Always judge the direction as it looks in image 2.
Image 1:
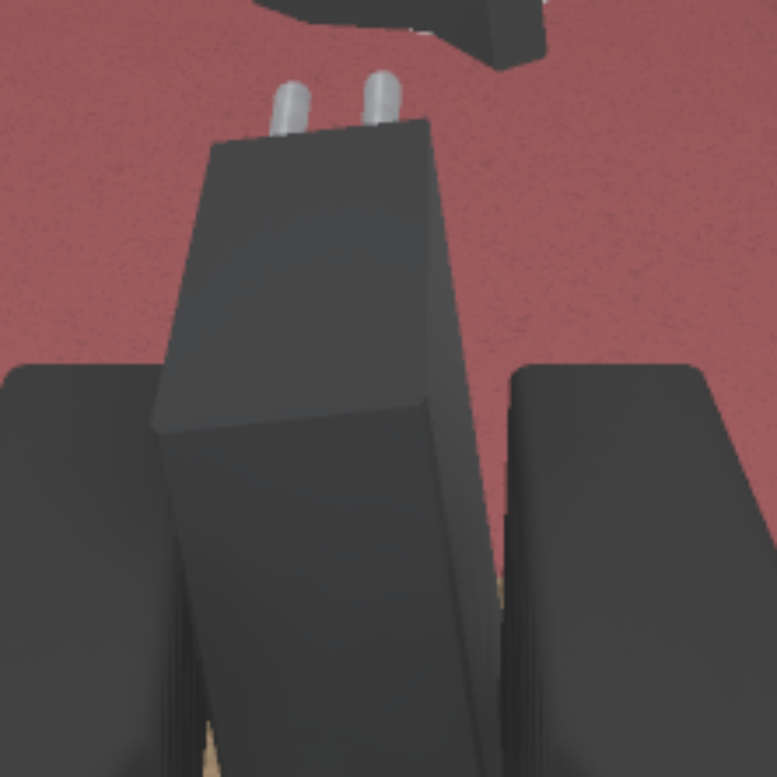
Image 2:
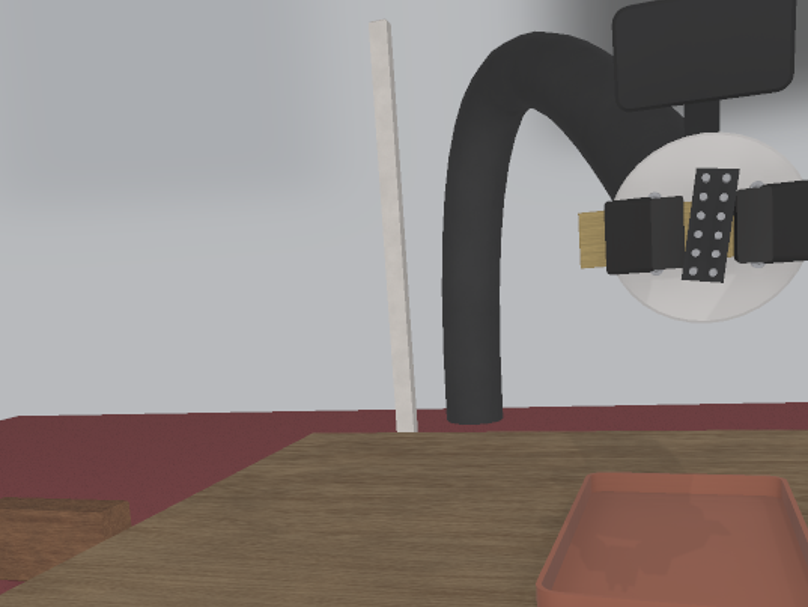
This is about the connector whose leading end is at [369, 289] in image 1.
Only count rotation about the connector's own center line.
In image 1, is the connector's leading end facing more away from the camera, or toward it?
Away

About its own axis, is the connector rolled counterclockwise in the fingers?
No
